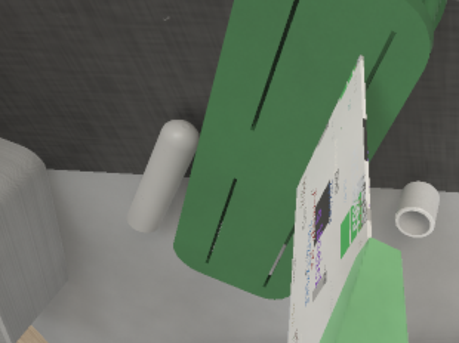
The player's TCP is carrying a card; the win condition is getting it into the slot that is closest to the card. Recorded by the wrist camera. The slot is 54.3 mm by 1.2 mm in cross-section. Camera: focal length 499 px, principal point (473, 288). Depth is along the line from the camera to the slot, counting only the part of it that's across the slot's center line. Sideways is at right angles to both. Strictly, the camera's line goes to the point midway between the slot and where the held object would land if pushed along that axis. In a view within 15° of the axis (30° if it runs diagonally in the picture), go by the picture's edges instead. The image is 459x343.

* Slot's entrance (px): (355, 108)
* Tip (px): (326, 129)
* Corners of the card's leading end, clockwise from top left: (358, 58), (361, 60), (301, 185), (298, 184)
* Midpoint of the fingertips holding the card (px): (320, 331)
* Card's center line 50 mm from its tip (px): (323, 262)
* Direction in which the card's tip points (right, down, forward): [-0.15, -0.83, 0.54]
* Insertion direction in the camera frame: [0.08, -0.75, 0.66]
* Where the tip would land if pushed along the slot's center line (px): (332, 117)
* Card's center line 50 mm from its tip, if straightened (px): (267, 243)
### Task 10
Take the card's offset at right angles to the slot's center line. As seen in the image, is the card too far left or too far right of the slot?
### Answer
Too far left
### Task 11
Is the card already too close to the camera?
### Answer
No
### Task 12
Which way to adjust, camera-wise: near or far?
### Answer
Near.
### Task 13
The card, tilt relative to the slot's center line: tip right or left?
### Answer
Left
